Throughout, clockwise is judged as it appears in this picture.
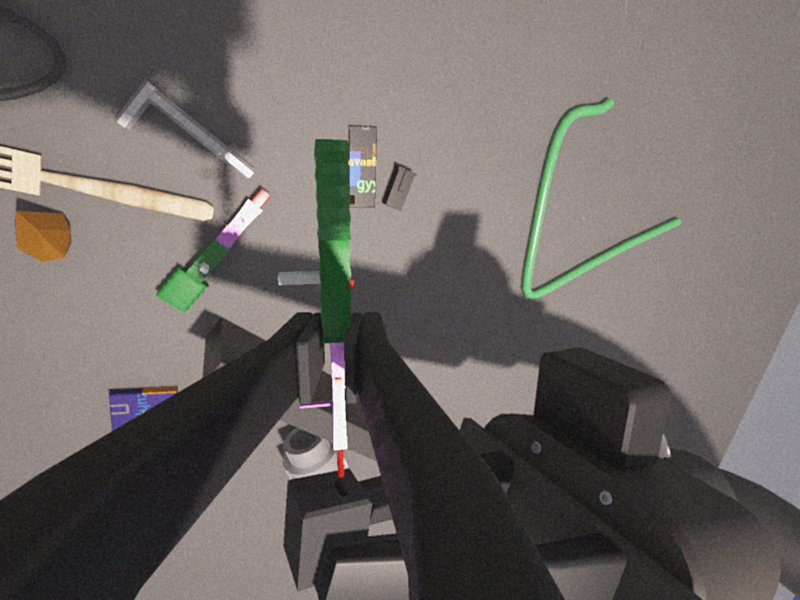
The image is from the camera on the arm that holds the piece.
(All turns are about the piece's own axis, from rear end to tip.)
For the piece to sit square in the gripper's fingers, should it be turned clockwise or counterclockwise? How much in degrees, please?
9.8° clockwise
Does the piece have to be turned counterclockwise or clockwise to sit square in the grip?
clockwise
